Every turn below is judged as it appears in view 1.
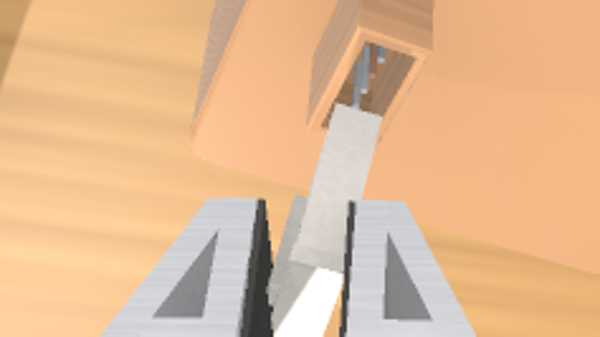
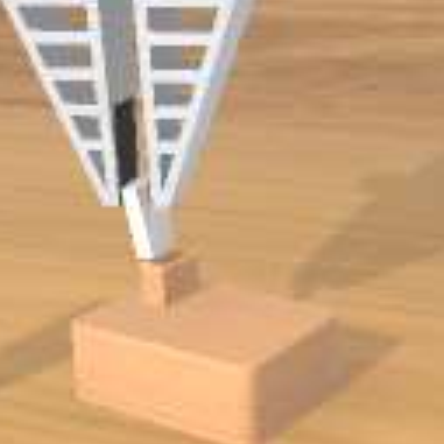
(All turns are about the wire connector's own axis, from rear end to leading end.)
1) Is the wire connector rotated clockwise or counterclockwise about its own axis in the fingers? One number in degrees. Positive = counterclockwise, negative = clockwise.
-14
